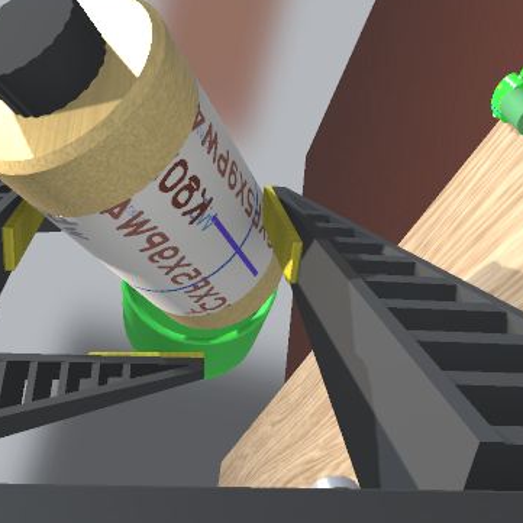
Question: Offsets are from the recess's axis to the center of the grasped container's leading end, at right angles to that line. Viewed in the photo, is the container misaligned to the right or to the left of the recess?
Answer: Right
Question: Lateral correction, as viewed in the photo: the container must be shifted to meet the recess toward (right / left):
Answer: Left
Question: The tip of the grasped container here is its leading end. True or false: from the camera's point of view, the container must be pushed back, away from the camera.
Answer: True
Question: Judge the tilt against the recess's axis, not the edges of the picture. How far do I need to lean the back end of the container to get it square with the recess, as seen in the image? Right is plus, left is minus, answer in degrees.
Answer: 28°
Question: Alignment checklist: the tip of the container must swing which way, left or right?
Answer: left
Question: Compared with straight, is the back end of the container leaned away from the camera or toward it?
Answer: Toward the camera
